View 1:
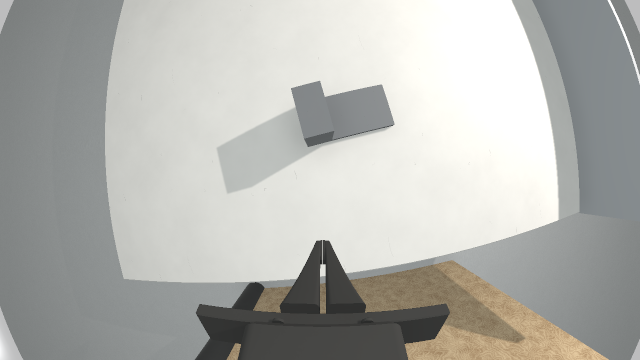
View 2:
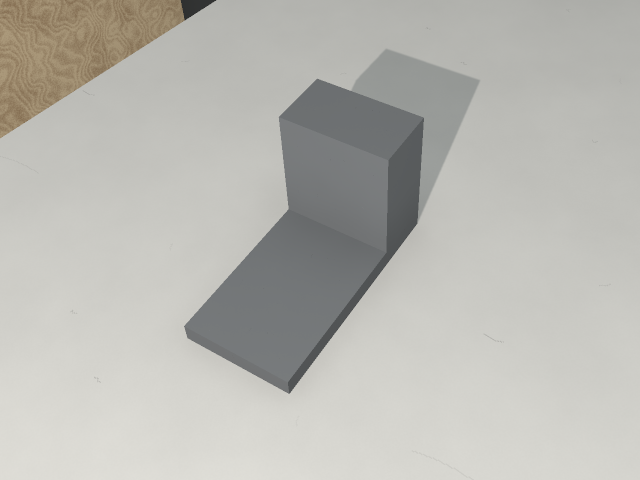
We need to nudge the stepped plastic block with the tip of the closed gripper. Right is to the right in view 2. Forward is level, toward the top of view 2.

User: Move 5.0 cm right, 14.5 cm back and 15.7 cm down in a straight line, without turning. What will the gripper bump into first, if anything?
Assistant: Nothing
